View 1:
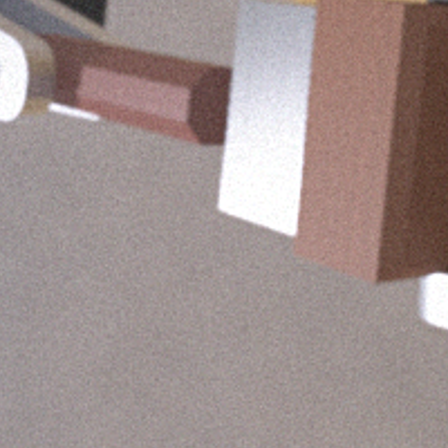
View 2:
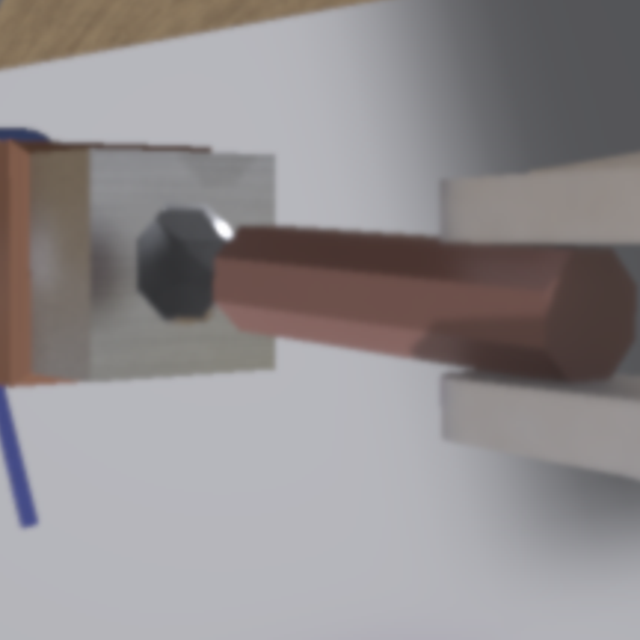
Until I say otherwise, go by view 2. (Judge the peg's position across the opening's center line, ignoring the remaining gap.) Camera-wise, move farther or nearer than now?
Farther
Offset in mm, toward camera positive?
2.6 mm
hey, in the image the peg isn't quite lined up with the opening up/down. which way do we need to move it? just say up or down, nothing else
up
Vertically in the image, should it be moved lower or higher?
Higher
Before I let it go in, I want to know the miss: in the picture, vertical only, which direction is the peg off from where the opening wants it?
Down
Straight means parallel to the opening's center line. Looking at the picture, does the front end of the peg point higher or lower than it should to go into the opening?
higher
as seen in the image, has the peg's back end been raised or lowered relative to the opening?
it's been lowered.
